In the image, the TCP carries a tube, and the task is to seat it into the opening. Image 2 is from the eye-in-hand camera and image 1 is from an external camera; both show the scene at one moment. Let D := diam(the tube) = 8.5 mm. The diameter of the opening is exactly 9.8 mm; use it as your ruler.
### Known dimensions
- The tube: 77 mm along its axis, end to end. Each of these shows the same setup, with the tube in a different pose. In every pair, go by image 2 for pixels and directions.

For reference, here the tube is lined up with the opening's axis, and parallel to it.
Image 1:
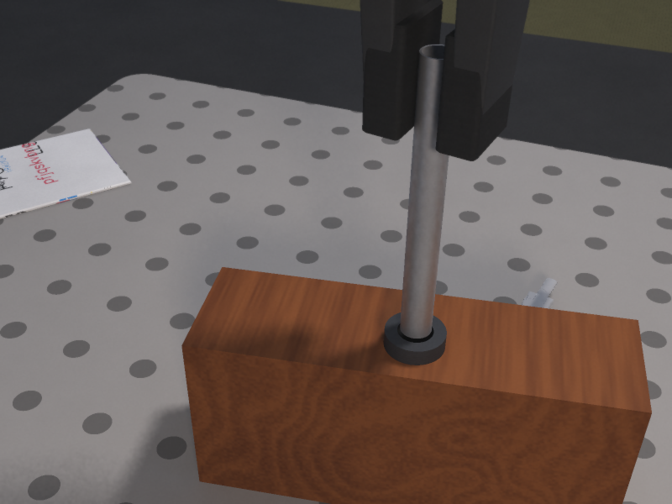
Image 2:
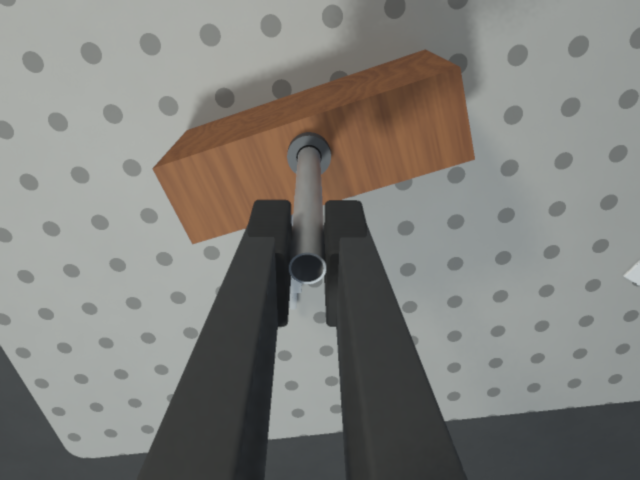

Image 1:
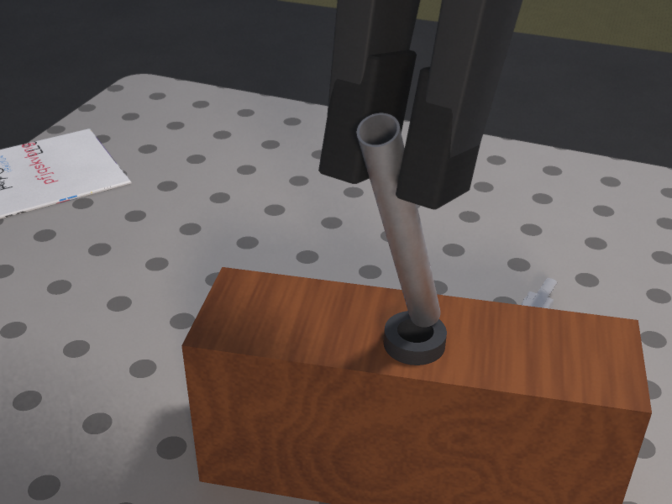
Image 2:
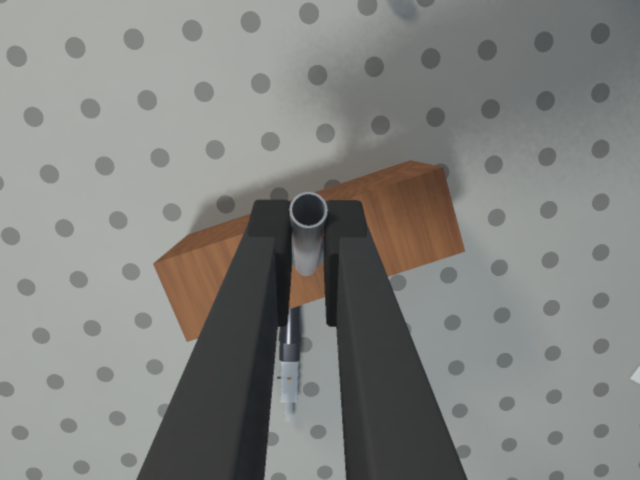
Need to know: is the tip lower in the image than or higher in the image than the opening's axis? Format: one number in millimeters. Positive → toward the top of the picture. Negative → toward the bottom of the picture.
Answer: -5.6
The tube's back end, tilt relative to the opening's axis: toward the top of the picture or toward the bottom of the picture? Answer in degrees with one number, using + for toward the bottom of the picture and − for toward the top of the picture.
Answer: -25
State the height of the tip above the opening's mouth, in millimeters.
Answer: 2.0

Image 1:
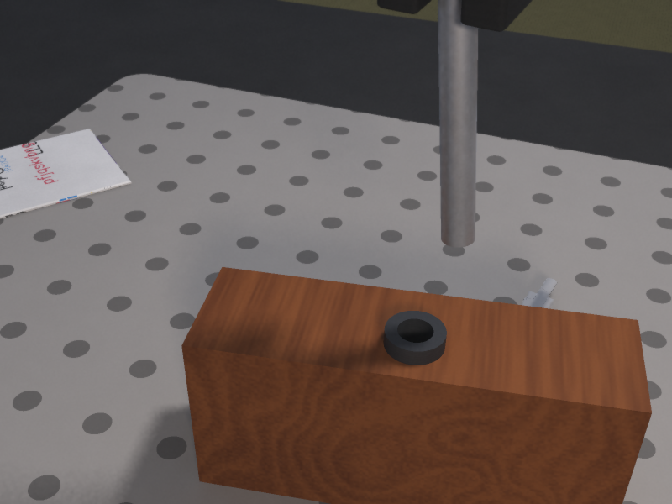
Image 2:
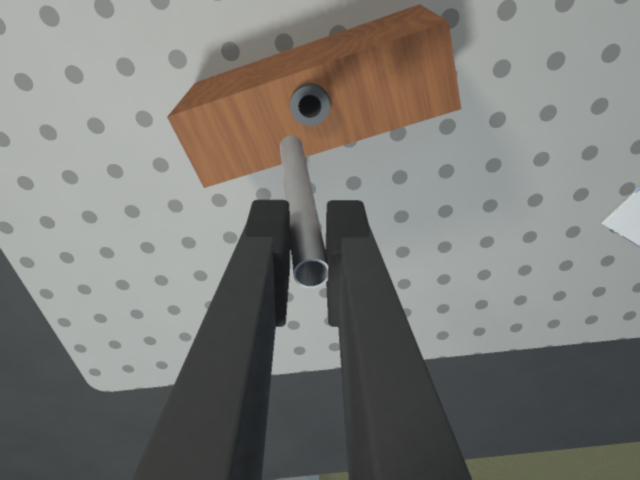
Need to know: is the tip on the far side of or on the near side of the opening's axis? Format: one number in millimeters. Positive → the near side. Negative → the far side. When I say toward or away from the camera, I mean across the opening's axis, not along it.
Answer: -6.6
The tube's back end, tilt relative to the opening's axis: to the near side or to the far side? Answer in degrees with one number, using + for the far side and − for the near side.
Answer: -1
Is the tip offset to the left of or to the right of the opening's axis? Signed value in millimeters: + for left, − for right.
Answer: 6.4
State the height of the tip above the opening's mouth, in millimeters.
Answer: 28.7

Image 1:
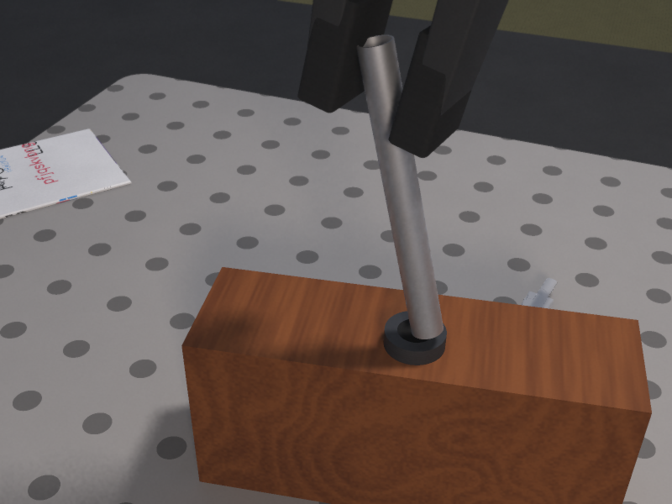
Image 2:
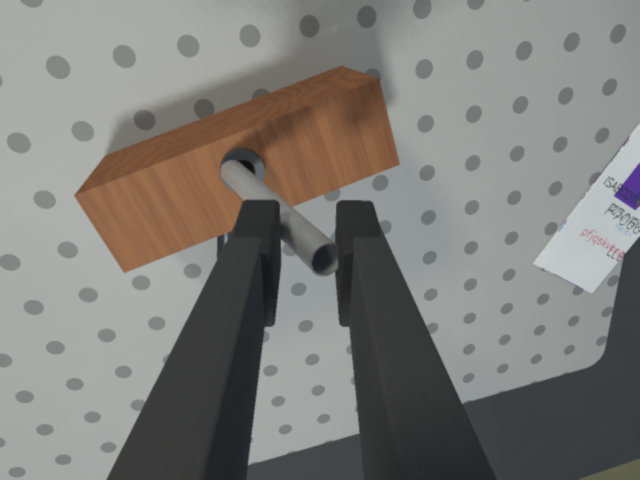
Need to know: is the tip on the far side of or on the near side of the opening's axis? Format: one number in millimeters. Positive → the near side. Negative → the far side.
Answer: 2.1
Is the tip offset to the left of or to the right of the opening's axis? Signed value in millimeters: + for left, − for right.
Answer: 3.8
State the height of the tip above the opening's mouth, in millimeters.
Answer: 3.3

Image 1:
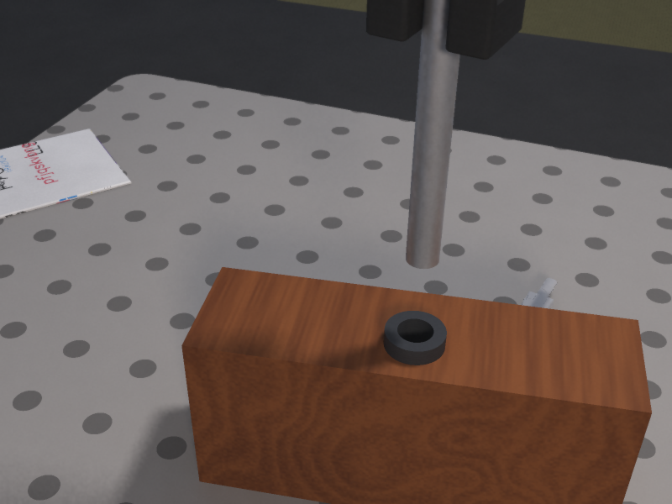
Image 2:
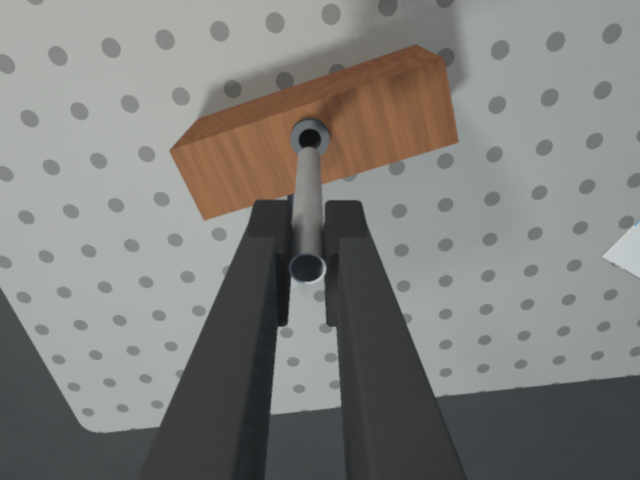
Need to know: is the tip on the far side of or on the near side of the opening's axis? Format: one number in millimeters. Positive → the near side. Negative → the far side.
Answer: 0.0
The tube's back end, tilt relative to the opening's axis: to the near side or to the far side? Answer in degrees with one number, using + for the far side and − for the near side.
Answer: 0
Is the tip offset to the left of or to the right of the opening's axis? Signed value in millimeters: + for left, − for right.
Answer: 0.2
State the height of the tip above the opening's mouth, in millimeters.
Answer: 23.8
